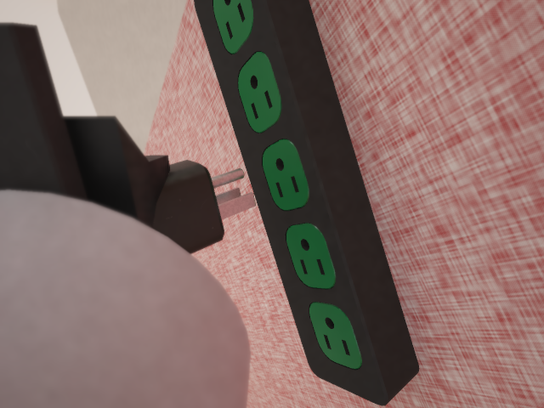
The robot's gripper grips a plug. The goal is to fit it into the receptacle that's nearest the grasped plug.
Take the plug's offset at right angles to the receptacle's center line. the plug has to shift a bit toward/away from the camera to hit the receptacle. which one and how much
toward, 5.7 mm
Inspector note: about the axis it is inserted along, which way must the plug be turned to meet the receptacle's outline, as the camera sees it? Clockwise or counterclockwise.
counterclockwise
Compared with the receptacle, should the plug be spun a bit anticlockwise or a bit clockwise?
anticlockwise
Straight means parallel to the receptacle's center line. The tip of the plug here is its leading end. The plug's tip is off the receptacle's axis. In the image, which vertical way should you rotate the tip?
Down
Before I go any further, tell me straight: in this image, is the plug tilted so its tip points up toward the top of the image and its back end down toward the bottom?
Yes
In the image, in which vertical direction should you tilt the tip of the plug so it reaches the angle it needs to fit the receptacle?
Down
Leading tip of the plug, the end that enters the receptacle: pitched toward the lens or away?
Toward the lens
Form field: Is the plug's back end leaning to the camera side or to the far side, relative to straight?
The back end leans 4° to the far side.
